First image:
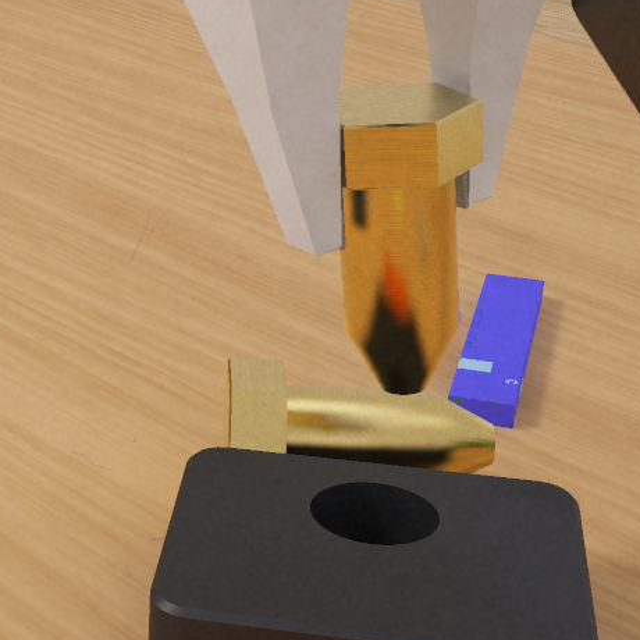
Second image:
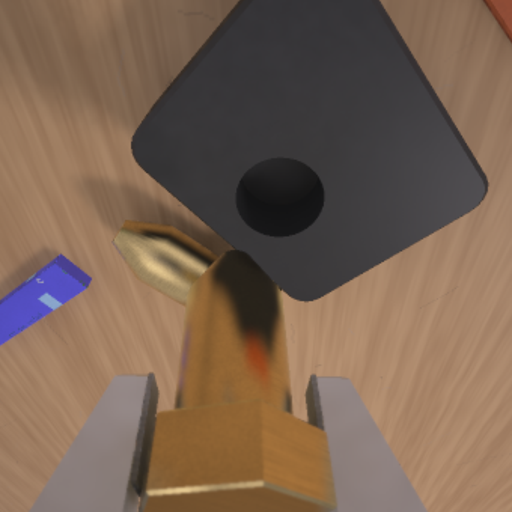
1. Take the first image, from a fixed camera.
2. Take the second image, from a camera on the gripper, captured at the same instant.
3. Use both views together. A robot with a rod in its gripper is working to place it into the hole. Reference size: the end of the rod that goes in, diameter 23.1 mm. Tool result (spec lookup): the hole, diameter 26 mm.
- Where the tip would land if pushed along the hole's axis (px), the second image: [242, 214]
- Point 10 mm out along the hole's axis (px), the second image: [279, 218]
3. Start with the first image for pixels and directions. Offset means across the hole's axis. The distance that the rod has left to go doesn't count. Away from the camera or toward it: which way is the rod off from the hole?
away
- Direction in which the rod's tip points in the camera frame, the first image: [0.11, 0.95, 0.30]
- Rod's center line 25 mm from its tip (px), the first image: [399, 271]
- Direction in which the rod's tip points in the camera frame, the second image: [0.00, -0.75, 0.66]
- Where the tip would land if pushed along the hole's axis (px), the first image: [395, 488]
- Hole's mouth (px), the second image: [279, 200]
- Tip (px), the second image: [235, 263]
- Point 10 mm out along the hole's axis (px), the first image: [378, 468]
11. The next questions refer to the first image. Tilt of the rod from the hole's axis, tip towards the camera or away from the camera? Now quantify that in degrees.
0.0 degrees
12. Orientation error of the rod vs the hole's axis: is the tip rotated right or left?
Right
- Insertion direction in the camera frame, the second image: [0.08, -0.69, 0.72]
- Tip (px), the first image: [403, 385]
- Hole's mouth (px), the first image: [374, 512]
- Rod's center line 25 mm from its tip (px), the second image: [234, 340]
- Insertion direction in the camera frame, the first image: [0.00, 0.95, 0.32]
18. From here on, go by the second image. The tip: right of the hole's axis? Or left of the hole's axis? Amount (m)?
0.0108 m left
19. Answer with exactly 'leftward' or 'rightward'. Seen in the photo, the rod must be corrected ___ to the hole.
rightward
